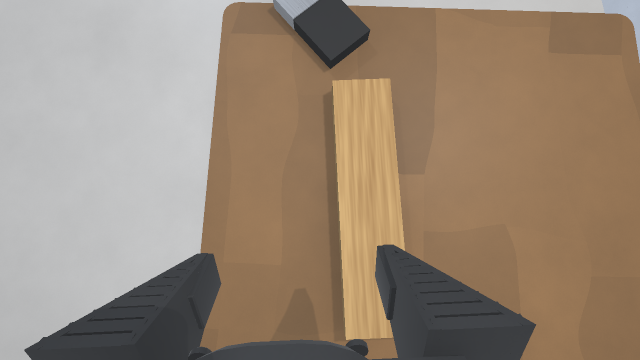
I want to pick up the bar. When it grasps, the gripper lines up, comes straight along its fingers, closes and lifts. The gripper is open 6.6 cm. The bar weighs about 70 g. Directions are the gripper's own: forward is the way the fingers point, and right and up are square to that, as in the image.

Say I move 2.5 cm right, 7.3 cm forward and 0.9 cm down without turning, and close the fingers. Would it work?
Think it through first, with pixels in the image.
Open fingertips: (290, 197) and (389, 192)
Their height above the table: 2.0 cm
Way in: a finger hits the bar at (391, 203).
Answer: No.
